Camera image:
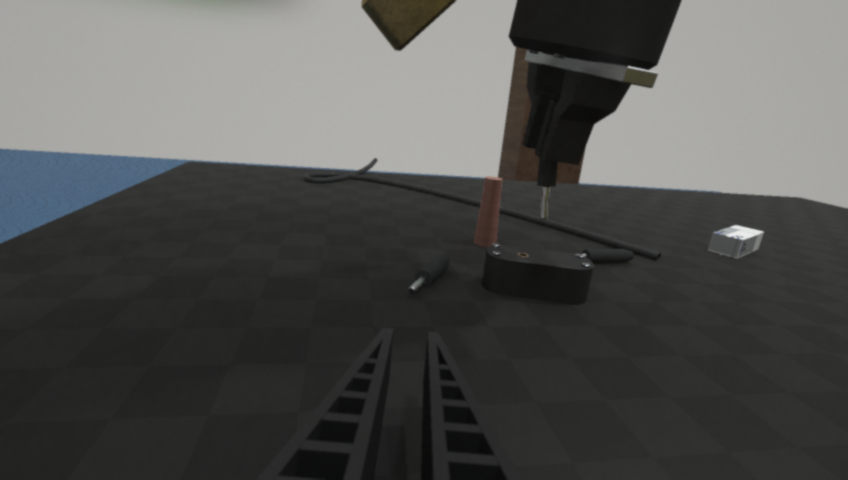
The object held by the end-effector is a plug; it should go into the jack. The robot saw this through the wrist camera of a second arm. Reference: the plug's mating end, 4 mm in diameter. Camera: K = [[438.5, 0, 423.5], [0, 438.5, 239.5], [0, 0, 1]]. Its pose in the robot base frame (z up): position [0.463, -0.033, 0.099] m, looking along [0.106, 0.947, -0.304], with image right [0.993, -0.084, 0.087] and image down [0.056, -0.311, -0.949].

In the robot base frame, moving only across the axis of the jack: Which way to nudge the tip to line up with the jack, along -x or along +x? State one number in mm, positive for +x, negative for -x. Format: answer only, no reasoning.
-8.6
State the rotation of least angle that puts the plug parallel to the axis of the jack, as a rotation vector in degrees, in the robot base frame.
[10, 2, 0]
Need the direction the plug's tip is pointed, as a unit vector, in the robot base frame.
[0.03, -0.17, -0.99]
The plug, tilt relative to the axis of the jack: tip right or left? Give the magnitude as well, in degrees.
right, 5°
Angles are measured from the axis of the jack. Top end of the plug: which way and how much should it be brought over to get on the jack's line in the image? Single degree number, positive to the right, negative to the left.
5°
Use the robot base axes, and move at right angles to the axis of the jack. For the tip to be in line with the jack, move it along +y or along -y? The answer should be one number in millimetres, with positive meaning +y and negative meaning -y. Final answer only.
-1.2
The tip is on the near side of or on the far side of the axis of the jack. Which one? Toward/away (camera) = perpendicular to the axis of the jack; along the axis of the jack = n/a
far side
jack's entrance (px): (523,254)
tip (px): (543,219)
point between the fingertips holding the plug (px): (548,153)
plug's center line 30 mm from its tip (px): (548,163)
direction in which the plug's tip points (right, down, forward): [-0.04, 0.99, 0.14]
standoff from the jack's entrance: 21.1 mm
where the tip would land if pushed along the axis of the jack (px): (537,255)
